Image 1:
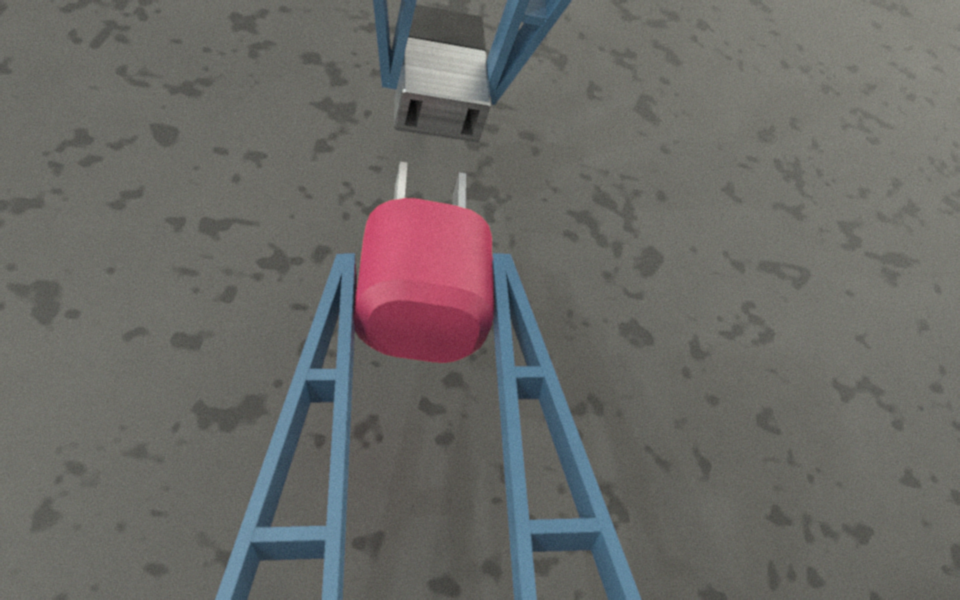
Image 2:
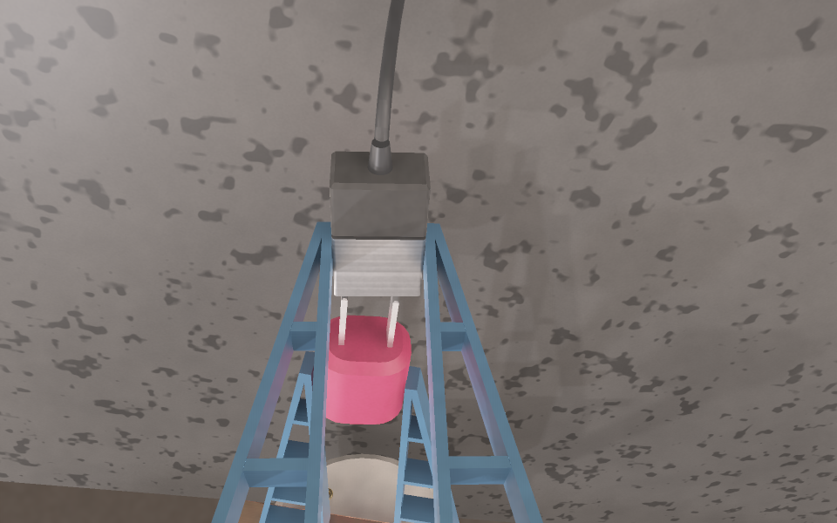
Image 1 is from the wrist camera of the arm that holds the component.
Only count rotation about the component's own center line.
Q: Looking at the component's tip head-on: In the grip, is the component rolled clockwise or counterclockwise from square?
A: counterclockwise
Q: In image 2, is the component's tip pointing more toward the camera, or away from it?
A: toward
